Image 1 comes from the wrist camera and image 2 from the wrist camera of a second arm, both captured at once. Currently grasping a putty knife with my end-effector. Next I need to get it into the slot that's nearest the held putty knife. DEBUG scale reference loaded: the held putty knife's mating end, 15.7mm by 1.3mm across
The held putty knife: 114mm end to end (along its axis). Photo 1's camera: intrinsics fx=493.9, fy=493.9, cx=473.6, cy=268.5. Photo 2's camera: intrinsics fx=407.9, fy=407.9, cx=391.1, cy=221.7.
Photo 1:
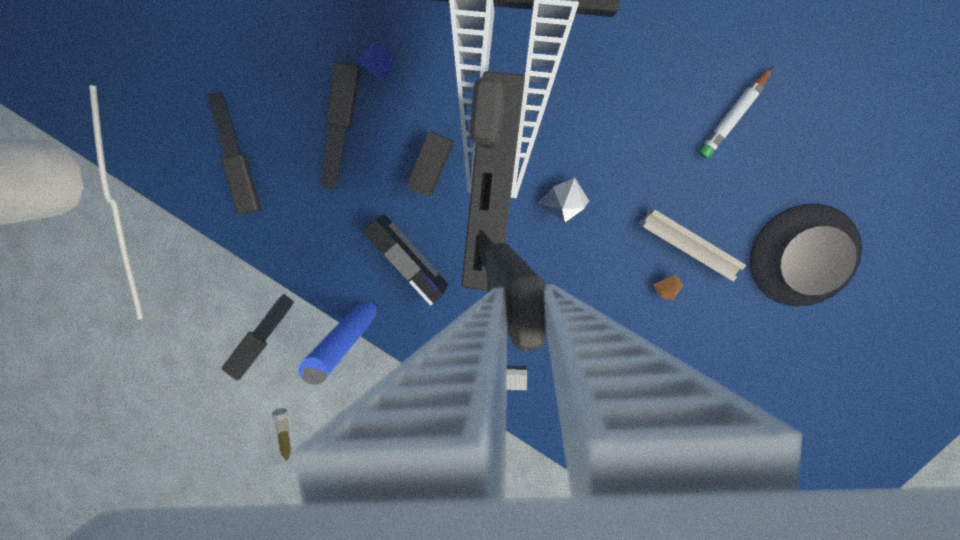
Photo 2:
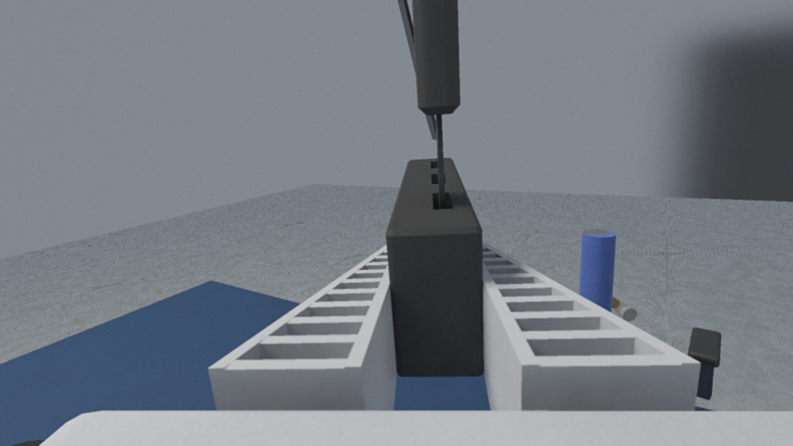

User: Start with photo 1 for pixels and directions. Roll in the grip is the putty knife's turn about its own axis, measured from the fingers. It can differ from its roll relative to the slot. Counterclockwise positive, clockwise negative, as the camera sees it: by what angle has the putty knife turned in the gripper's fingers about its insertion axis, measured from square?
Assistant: -3°
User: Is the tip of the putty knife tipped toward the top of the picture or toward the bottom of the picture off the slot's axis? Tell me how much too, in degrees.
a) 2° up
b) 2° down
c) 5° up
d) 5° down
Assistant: a
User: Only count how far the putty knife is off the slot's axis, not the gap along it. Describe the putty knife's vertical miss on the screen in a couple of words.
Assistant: Too far up
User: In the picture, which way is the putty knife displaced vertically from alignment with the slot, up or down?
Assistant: Up
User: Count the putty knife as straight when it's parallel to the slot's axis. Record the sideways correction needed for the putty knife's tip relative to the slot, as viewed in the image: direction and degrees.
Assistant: Right, 11°
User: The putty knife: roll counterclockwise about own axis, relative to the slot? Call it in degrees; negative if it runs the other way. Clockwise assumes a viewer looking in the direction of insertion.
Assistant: +8
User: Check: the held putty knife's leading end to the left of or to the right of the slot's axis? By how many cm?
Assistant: 0.09 cm right
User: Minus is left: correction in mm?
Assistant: -0.9 mm
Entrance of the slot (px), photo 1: (479, 253)
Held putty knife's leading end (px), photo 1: (479, 242)
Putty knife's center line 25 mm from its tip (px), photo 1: (486, 252)
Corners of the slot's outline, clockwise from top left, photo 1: (476, 234), (485, 235), (481, 271), (472, 270)
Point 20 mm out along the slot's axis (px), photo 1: (476, 260)
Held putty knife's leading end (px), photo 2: (435, 139)
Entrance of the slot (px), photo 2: (436, 164)
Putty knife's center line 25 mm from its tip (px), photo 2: (420, 76)
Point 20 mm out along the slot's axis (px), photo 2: (434, 116)
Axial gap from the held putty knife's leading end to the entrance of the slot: 1.12 cm
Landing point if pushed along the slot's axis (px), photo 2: (436, 167)
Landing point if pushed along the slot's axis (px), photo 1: (480, 239)
